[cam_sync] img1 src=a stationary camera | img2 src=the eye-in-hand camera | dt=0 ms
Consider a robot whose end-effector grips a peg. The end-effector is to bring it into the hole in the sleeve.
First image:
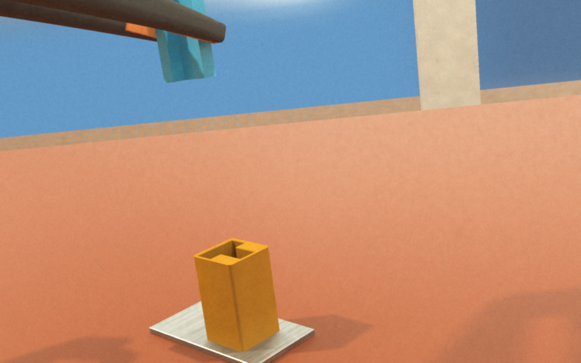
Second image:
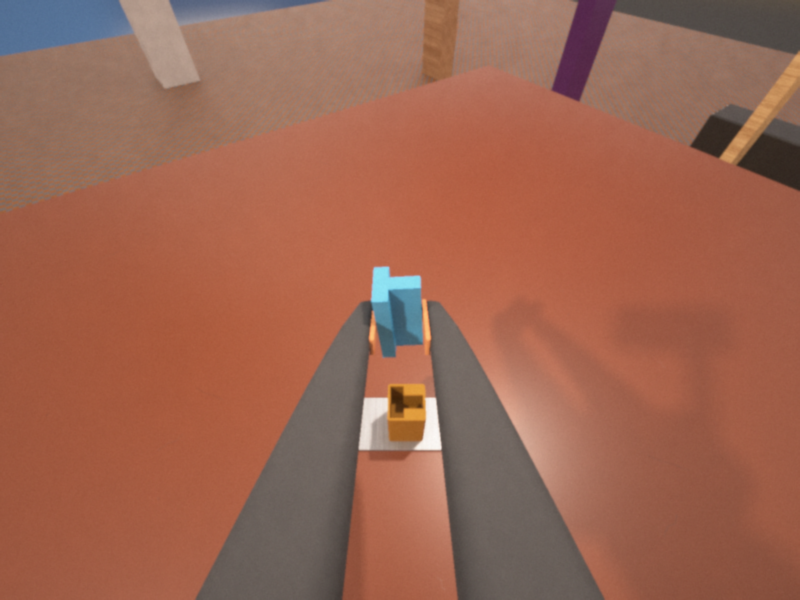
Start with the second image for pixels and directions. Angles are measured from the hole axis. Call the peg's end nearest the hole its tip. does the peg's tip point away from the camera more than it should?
no
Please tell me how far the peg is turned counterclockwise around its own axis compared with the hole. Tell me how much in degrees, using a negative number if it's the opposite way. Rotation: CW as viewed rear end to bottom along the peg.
0
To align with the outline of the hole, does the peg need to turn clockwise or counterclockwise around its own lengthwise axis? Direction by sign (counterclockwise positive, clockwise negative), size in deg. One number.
0
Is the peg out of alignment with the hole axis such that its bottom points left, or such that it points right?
Right
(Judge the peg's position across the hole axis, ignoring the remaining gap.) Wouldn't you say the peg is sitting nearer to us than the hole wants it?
Yes
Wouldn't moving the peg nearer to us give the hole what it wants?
No
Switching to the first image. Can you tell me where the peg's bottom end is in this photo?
(195,78)
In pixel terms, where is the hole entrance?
(231,251)
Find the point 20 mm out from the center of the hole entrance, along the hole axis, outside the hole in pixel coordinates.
(224,208)
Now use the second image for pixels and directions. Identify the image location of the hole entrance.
(406,401)
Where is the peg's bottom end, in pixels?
(403,340)
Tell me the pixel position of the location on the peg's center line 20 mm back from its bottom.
(400,313)
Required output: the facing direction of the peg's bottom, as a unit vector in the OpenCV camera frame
[0.07, 0.66, 0.75]
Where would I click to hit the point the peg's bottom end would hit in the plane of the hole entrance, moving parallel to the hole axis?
(402,405)
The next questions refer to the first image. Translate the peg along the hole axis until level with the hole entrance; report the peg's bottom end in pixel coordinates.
(222,252)
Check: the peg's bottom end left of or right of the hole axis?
Left
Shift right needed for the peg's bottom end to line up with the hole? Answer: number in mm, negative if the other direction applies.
4
